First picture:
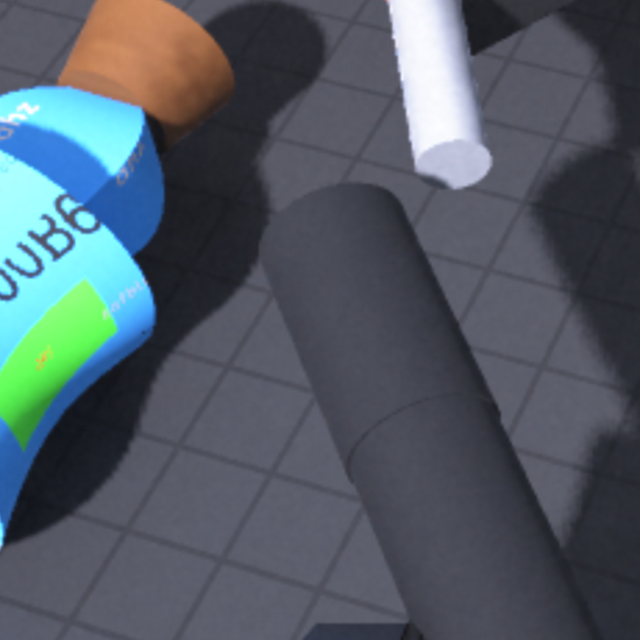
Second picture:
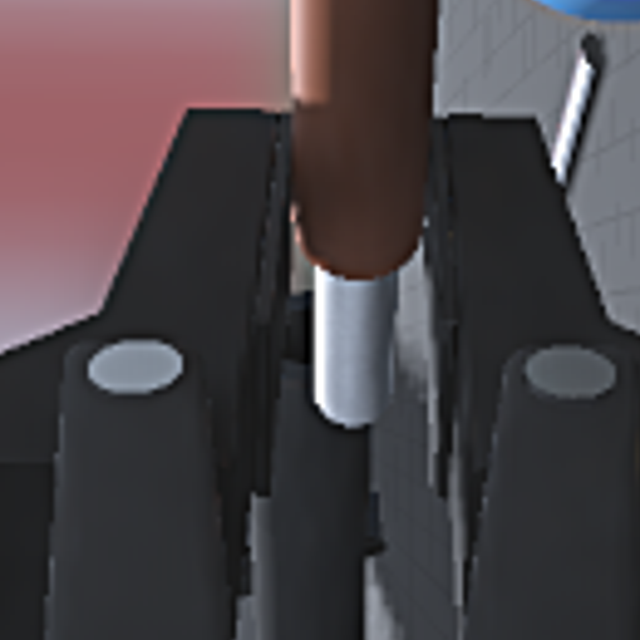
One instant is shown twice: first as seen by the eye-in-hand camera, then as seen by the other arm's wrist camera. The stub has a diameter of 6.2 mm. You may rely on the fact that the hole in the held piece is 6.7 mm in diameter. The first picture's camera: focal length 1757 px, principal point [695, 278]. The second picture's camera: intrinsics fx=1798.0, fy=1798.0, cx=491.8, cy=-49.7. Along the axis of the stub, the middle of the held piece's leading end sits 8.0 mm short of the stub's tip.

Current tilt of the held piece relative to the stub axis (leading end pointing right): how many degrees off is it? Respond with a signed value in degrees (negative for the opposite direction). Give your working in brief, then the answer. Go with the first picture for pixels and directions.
Leading end at [331, 232]
30 mm back along its center line: [471, 550]
If it were straight, that would be at [374, 578]
The difference has a component of 100.1 px right
At about 14.92 px/mm, that's 100.1 / 14.92 = 6.7 mm
Its rear end leans asin(6.7 / 30) = 13° that way, so its leading end points left
Final answer: -13

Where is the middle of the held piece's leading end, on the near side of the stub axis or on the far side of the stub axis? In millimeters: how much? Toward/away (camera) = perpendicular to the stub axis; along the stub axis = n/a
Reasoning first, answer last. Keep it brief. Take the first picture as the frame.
The first picture: leading end at [331, 232], stub at [453, 164]
The second picture: leading end at [306, 335], stub at [354, 390]
Let g be the gap along the axis, d the offset away from the first picture's camera, and s the offset to the right in the first picture
s ≈ -10.3 mm
In the first picture it looks 3.6 mm out along the axis: 0.77 g + 0.64 d + 0.03 s = 3.6
In the second picture it looks -4.4 mm across the axis (right is positive): 1.0 d + 0.09 s = -4.4
Solving: g = 8.0 mm, d = -3.5 mm
Final answer: 3.5 mm to the near side

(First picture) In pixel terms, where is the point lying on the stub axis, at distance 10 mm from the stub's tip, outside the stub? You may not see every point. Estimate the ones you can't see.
[470, 260]

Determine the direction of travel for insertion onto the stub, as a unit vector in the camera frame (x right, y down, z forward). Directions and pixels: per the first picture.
[-0.21, -0.79, 0.57]

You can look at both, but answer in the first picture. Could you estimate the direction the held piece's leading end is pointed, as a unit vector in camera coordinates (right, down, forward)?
[-0.43, -0.74, 0.52]

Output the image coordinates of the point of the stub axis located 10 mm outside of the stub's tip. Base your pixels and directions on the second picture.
[352, 450]

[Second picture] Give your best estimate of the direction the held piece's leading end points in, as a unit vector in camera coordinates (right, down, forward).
[0.05, -0.83, -0.55]

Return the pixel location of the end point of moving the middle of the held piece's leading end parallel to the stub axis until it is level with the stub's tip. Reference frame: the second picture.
[305, 285]

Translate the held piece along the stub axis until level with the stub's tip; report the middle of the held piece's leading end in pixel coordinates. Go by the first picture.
[321, 154]

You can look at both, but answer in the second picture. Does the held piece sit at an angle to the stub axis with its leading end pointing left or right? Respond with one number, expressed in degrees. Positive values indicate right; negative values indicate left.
-1

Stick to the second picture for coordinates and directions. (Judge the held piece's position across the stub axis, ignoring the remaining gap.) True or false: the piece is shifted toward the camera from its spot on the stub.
False

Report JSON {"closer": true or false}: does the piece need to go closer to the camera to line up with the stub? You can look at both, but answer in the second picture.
{"closer": true}
